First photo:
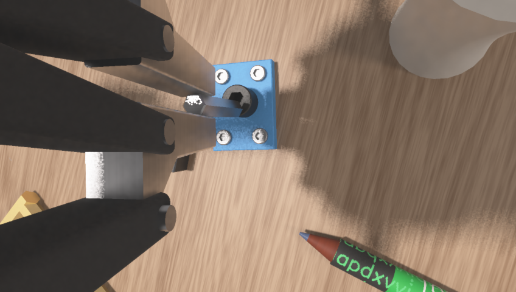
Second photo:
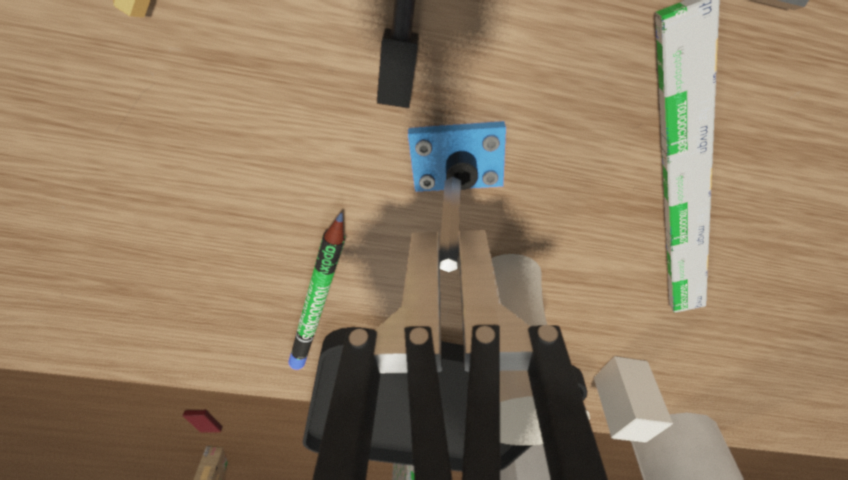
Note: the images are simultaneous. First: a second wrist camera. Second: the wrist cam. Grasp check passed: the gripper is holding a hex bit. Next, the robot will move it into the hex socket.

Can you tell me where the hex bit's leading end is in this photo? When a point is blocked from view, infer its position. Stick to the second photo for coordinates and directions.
[452, 183]

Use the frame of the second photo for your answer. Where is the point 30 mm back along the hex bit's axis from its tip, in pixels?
[449, 243]

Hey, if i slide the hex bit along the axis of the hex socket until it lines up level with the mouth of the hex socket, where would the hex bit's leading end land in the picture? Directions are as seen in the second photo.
[452, 178]

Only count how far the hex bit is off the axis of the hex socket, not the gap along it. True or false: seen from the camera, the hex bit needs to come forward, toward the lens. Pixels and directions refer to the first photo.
False

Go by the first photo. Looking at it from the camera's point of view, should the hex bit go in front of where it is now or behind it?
behind

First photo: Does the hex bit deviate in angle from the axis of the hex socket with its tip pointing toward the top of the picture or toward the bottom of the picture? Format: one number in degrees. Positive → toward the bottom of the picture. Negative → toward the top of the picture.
-2.2

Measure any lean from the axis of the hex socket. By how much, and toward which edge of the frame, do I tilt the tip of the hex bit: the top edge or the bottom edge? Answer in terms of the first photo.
2.2° toward the bottom edge

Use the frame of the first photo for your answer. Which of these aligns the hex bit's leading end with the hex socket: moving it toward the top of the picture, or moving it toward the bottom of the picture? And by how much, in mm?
up, 3.4 mm

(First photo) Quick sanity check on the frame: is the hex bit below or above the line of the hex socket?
Below

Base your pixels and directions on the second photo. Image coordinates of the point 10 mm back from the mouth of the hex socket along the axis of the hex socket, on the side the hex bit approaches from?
[463, 193]

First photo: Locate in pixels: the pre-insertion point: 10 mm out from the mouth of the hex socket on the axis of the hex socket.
[226, 97]

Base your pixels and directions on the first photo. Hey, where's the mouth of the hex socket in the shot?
[236, 100]

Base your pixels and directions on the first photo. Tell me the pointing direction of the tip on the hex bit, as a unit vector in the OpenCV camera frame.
[0.21, -0.08, 0.98]

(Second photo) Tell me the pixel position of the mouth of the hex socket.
[462, 177]

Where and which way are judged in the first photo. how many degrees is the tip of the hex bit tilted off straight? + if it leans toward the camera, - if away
-5.1°

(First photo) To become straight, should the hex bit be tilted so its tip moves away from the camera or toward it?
It should be tilted so its tip moves toward the camera.

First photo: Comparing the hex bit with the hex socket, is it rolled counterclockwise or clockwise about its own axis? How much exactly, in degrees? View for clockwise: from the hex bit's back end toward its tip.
clockwise, 1.4°

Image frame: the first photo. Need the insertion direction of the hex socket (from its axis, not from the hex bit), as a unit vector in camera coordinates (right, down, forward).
[0.28, -0.02, 0.96]

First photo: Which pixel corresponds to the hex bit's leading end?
[234, 109]

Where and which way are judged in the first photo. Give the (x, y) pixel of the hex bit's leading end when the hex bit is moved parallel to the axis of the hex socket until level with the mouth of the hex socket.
[237, 109]

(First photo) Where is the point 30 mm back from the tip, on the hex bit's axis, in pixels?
[206, 106]
